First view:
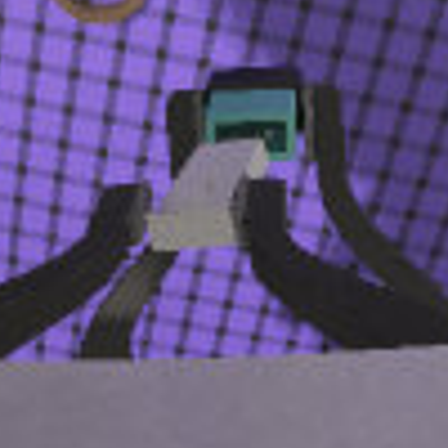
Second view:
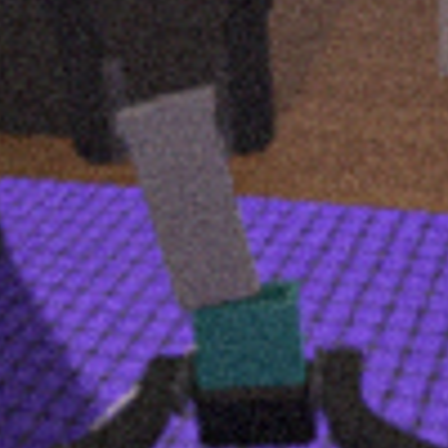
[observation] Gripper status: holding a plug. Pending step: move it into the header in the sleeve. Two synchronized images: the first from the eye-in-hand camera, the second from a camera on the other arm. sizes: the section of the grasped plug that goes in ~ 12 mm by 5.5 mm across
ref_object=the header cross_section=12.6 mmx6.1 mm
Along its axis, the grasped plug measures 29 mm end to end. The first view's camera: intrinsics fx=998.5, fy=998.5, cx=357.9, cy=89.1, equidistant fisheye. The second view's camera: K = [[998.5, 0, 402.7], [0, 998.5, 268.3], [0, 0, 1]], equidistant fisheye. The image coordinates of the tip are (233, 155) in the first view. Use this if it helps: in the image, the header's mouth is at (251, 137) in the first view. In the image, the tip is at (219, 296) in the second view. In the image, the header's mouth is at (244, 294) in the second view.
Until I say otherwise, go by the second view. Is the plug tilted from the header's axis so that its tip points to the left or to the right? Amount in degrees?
Right, 9°
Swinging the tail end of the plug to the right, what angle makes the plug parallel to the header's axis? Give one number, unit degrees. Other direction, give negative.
+9
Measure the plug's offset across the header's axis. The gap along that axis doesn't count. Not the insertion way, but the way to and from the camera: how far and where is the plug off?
2.1 mm too close to the camera
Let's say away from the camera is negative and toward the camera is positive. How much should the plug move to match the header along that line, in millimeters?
-2.1 mm
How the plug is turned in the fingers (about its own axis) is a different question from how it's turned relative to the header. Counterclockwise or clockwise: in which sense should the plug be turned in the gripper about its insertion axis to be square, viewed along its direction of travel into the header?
Clockwise
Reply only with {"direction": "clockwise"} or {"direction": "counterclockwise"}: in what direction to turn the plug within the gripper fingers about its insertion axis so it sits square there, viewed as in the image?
{"direction": "clockwise"}
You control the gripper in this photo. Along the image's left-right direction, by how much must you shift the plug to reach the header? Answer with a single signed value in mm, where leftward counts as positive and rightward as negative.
-3.6 mm
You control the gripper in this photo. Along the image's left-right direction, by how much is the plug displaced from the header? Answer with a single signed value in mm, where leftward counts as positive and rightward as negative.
+3.6 mm
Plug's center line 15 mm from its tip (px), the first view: (213, 191)
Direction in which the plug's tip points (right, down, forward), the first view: [0.11, -0.32, 0.94]
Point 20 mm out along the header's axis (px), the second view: (231, 162)
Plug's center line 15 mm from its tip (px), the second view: (191, 199)
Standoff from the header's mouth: 1.1 mm
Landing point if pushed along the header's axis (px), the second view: (220, 303)
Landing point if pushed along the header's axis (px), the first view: (233, 152)
